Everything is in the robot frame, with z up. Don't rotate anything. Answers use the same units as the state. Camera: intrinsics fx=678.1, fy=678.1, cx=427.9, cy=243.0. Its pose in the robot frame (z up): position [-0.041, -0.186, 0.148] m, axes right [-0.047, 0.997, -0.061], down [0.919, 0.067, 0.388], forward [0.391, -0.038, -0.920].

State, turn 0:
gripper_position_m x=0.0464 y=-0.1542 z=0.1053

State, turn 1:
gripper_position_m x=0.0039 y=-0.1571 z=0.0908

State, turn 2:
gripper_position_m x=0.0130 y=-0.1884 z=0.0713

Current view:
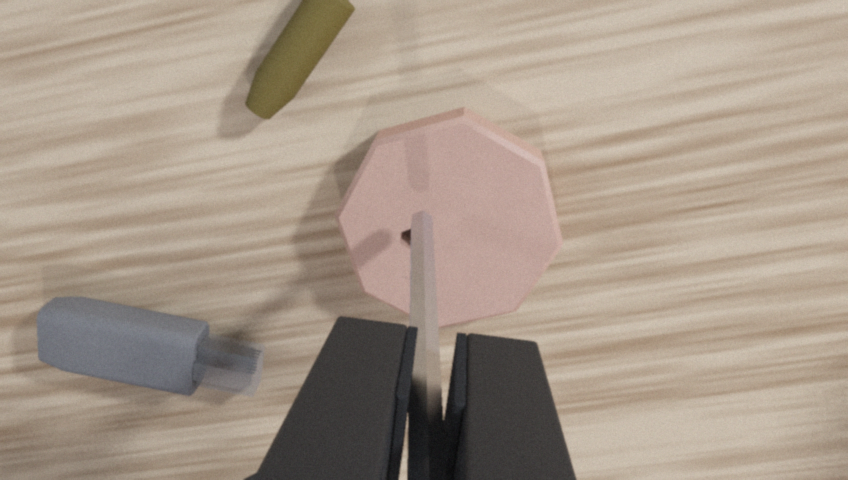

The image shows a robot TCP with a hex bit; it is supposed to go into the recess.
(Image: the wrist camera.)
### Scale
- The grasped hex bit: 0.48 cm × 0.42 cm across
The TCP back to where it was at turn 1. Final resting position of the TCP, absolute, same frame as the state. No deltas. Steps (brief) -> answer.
Now at x=0.0130 y=-0.1884 z=0.0713
Move by x=-0.0091 y=0.0313 z=0.0195
x: 0.0130 - 0.0091 = 0.0039
y: -0.1884 + 0.0313 = -0.1571
z: 0.0713 + 0.0195 = 0.0908
Final answer: x=0.0039 y=-0.1571 z=0.0908
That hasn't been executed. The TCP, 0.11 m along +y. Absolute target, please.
x=0.0130 y=-0.0784 z=0.0713
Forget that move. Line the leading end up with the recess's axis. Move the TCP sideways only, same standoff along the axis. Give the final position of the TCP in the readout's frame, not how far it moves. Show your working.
Now at x=0.0130 y=-0.1884 z=0.0713
Move by x=0.0072 y=-0.0027 z=0.0000
x: 0.0130 + 0.0072 = 0.0202
y: -0.1884 - 0.0027 = -0.1911
z: 0.0713 + 0.0000 = 0.0713
Final answer: x=0.0202 y=-0.1911 z=0.0713
